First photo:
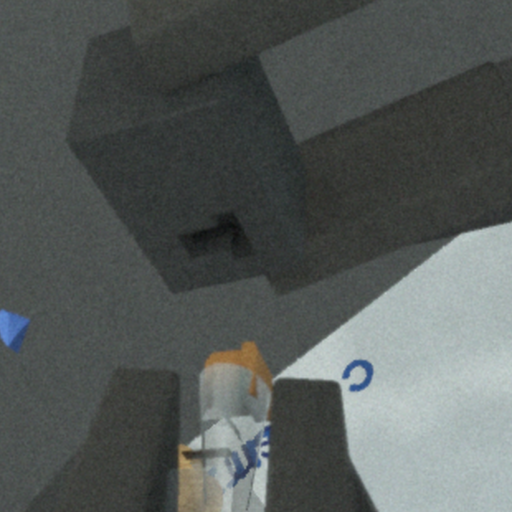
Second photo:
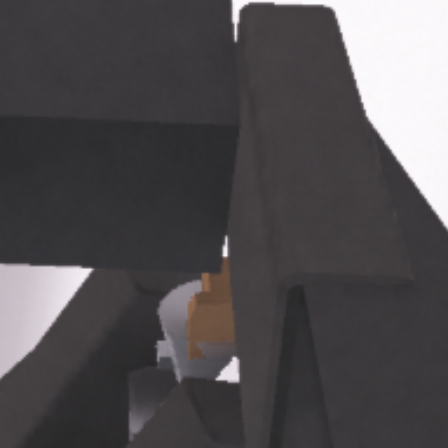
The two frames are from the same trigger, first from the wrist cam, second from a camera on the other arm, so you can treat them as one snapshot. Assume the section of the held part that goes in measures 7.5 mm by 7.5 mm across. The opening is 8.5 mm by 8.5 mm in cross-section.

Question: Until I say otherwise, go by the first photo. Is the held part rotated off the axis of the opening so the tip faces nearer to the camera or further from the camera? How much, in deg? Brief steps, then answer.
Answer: If it were straight, the held part would be seen about 55° from end-on
It's seen about 58° from end-on
Its rear end leans 58 - 55 = 3° further from the camera, so its tip points nearer to the camera
=> 3° nearer
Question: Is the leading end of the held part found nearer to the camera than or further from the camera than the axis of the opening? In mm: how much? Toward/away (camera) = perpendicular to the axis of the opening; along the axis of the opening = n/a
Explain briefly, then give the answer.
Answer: The first photo: tip at (238, 356), opening at (214, 240)
The second photo: tip at (223, 279), opening at (128, 198)
Let g be the gap along the axis, d the offset away from the first photo's camera, and s the offset to the right in the first photo
s ≈ 4.3 mm
In the first photo it looks 14.3 mm out along the axis: 0.74 g + 0.67 d - 0.02 s = 14.3
In the second photo it looks 7.6 mm out along the axis: 0.69 g - 0.33 d + 0.65 s = 7.6
Solving: g = 11.3 mm, d = 9.0 mm
=> 9.0 mm further
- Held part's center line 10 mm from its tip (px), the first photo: (232, 424)
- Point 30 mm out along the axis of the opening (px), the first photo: (193, 443)
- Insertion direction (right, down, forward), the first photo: [0.05, -0.86, 0.51]
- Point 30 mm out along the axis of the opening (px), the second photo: (118, 385)
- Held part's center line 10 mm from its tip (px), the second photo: (220, 338)
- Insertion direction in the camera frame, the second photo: [0.02, -0.75, -0.66]
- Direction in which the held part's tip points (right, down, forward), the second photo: [-0.04, -0.73, -0.68]
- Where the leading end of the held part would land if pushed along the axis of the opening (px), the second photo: (233, 203)
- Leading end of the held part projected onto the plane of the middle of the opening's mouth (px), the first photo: (243, 288)
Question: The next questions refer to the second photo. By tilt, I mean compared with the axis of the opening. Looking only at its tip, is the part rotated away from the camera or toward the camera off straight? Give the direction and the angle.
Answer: Toward the camera, 2°
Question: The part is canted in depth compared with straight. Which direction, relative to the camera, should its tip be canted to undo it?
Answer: Away from the camera
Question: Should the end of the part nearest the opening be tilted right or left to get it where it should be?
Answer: right
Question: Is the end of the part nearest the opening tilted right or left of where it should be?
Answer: left
